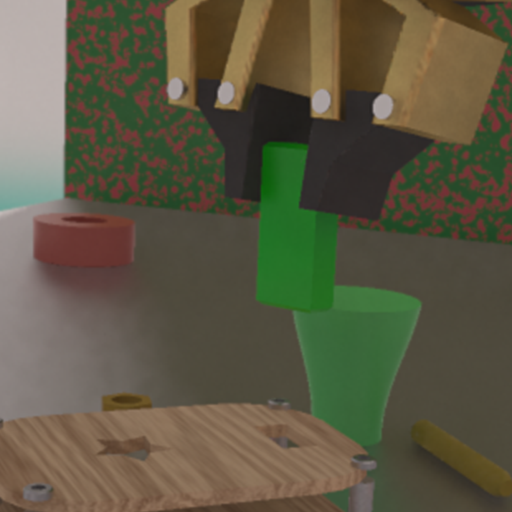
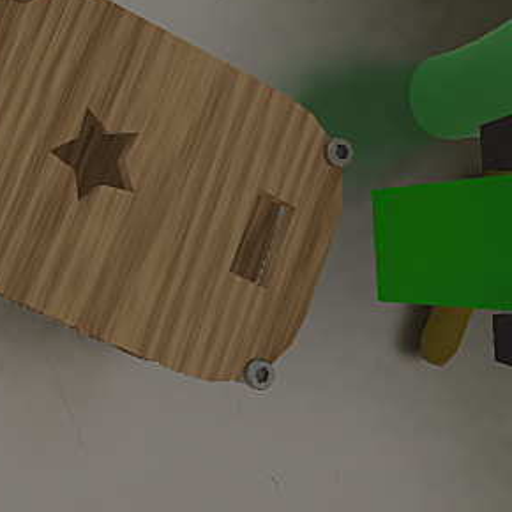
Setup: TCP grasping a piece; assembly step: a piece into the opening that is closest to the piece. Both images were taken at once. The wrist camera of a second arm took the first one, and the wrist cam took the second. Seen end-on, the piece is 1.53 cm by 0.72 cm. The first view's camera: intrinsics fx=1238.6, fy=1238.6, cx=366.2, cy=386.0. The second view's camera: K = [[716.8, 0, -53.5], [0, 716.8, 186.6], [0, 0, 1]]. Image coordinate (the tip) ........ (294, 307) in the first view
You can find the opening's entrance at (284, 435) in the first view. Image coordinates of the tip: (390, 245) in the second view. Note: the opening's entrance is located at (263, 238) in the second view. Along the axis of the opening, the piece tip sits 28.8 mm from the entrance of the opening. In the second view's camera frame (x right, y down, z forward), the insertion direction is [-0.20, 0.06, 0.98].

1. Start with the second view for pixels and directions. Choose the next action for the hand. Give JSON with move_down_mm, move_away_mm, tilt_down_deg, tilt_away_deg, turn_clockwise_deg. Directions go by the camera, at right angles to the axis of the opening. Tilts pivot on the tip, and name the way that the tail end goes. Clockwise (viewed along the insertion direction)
{"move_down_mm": -0.7, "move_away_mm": 0.4, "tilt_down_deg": 2, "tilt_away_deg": -1, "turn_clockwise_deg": 24}
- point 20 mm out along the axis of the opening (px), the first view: (290, 346)
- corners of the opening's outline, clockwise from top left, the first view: (253, 426), (286, 423), (317, 445), (282, 448)
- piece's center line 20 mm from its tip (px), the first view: (299, 212)
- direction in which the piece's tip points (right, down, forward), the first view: [-0.06, 0.97, 0.22]
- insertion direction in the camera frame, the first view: [-0.08, 0.96, 0.26]
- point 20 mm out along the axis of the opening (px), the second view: (346, 239)
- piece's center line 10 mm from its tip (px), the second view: (455, 243)
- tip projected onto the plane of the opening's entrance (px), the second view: (261, 242)
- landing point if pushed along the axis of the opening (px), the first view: (286, 436)
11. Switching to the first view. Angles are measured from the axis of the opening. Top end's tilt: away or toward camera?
away
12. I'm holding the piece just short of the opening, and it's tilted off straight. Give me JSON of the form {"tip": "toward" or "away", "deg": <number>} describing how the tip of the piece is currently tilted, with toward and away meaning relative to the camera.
{"tip": "toward", "deg": 2.2}
